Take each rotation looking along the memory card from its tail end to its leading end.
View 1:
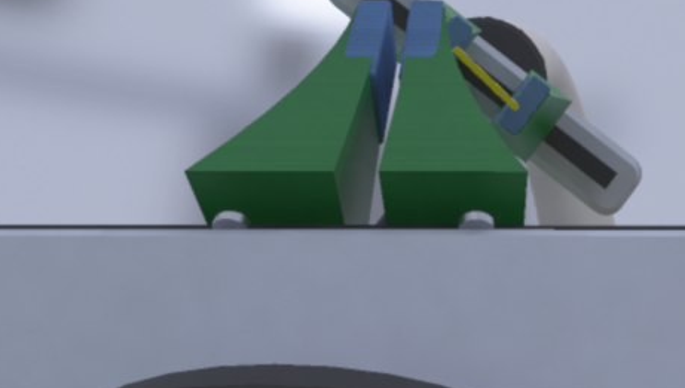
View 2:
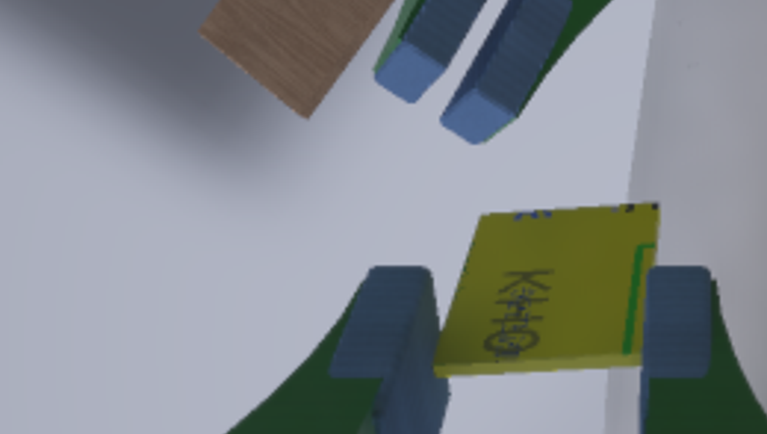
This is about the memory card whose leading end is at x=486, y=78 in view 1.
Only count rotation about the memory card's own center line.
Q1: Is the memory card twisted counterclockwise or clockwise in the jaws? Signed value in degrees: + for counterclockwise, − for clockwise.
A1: 6
